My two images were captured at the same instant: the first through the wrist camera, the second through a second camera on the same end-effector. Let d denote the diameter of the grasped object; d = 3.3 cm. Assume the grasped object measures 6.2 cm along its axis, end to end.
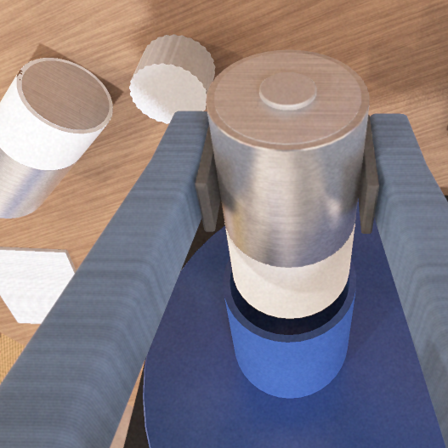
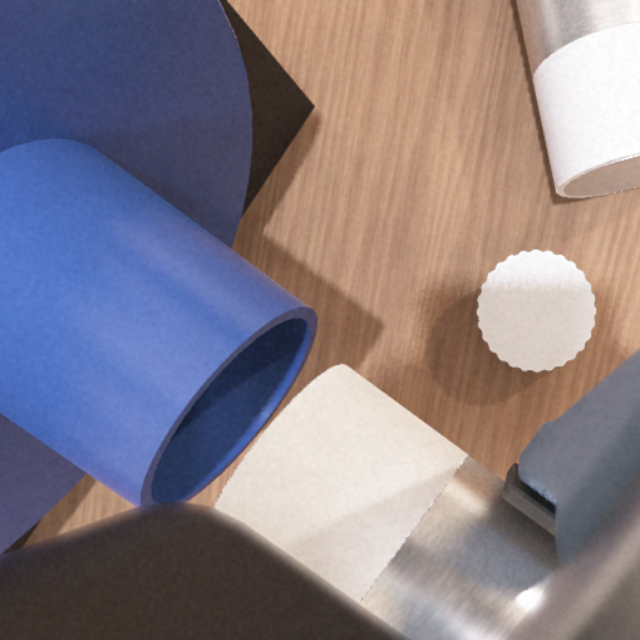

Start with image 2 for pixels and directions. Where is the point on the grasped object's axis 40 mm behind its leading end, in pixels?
[490, 600]
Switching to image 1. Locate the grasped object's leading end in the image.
[291, 263]
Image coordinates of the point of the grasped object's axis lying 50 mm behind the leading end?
[288, 133]
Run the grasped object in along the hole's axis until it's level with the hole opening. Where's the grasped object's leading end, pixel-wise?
[291, 280]
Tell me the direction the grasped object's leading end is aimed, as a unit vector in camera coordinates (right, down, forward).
[-0.01, 0.75, 0.66]
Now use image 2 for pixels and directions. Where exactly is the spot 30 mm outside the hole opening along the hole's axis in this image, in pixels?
[395, 526]
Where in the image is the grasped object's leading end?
[279, 449]
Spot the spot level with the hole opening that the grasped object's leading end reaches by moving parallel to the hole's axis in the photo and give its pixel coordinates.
[231, 415]
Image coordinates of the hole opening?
[236, 412]
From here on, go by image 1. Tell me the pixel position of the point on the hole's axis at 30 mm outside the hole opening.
[288, 212]
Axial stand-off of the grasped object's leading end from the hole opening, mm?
8.8 mm
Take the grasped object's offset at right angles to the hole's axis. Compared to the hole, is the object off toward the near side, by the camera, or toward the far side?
Toward the near side, 1.3 mm.
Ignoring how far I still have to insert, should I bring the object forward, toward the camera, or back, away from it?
I should bring it back.
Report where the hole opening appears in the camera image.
[289, 276]
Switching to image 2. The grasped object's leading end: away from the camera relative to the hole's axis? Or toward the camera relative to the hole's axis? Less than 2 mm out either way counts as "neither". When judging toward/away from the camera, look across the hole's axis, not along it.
neither
